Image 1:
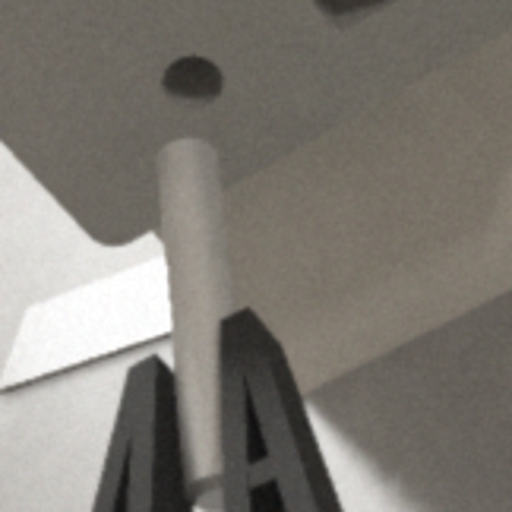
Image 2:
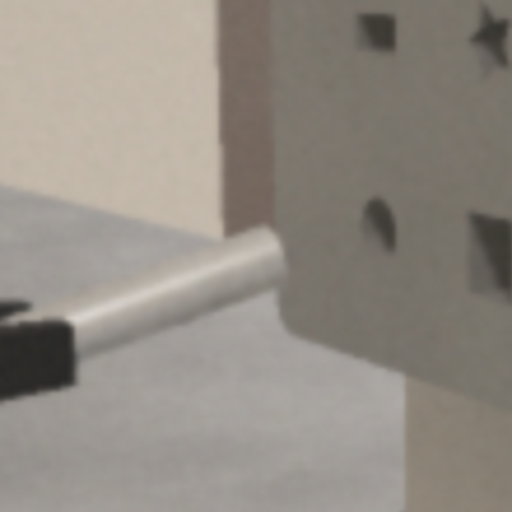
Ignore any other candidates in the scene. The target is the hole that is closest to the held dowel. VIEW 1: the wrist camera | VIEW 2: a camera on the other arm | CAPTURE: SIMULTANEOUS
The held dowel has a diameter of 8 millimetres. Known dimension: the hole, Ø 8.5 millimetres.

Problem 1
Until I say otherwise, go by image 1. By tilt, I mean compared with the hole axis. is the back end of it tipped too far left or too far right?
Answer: right
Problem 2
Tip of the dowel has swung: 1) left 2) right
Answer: 1
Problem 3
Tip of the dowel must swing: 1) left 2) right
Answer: 2
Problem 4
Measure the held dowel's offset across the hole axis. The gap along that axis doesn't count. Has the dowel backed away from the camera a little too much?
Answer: Yes
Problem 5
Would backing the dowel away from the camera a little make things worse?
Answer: Yes
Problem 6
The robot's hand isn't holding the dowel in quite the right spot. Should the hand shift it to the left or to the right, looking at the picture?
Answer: It should shift it to the right.
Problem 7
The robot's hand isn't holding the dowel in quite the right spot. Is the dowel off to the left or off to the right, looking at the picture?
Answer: It's off to the left.
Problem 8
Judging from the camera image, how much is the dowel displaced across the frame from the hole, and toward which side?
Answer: 0.9 mm toward the left
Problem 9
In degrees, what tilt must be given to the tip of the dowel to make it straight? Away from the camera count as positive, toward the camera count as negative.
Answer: +14.7°
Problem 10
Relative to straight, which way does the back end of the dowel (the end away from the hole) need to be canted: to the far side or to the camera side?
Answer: Camera side
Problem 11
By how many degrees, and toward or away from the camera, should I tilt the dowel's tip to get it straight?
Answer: 14.7 degrees, away from the camera.
